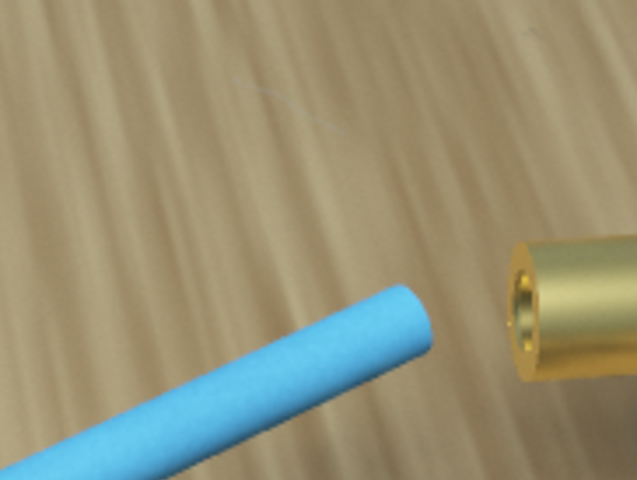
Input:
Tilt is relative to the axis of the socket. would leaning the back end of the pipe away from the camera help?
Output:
yes
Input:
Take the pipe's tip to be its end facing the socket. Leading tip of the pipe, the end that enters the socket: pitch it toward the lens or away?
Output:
Toward the lens
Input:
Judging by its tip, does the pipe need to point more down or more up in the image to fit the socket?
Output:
down
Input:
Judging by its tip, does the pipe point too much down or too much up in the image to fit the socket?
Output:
up
